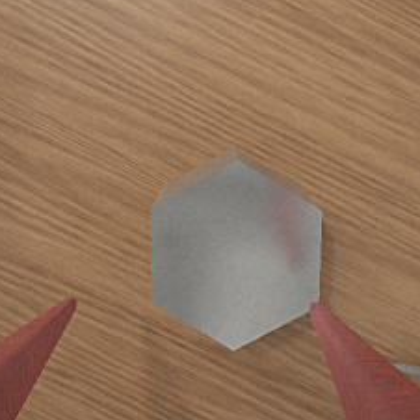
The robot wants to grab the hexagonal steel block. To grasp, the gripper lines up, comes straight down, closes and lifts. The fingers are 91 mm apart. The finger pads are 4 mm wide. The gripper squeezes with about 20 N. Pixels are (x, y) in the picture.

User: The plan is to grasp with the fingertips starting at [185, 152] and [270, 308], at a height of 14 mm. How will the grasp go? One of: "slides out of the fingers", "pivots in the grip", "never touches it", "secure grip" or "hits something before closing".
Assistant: secure grip
